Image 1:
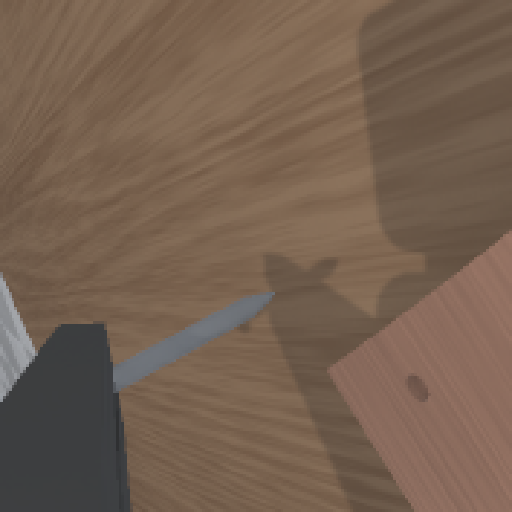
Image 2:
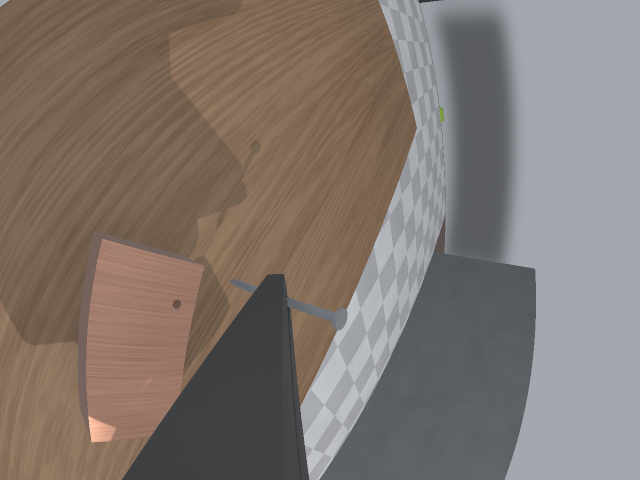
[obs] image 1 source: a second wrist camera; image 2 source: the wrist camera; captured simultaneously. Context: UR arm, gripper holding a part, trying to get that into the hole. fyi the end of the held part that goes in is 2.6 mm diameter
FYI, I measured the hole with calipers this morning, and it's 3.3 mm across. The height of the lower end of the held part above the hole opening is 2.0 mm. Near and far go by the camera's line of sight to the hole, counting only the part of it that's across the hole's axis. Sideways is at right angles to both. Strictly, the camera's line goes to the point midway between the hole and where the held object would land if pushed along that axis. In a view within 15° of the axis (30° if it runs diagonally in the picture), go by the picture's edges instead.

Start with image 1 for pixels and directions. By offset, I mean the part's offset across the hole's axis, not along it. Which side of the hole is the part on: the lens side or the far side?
the far side
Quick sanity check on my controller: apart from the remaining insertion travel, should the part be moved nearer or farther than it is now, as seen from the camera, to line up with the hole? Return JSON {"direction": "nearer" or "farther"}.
{"direction": "nearer"}
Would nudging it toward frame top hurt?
Yes
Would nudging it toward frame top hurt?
Yes
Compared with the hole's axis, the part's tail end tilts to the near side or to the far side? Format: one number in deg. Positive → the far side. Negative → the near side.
1
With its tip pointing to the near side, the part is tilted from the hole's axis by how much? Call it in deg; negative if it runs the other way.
1
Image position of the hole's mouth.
(417, 388)
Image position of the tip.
(274, 292)
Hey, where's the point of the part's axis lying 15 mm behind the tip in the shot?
(169, 350)
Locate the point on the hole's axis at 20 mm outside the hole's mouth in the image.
(267, 489)
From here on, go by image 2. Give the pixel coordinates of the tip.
(229, 280)
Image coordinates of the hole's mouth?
(176, 304)
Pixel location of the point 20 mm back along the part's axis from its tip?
(266, 294)
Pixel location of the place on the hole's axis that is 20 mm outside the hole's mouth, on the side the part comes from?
(207, 327)
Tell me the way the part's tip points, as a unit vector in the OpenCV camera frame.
[-0.81, -0.12, 0.57]
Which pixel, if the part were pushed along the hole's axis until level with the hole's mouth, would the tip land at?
(226, 278)
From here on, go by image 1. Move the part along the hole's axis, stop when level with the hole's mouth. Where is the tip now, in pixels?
(287, 286)
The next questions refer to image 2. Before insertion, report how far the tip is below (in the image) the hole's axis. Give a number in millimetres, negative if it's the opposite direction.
-17
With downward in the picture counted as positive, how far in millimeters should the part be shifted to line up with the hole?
+17 mm
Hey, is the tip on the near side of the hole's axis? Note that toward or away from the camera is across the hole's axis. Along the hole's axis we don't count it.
no
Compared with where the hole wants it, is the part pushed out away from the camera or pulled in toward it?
Pushed out
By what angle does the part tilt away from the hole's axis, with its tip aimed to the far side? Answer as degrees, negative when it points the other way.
1
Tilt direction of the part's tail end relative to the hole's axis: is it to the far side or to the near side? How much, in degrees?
1 degree to the near side
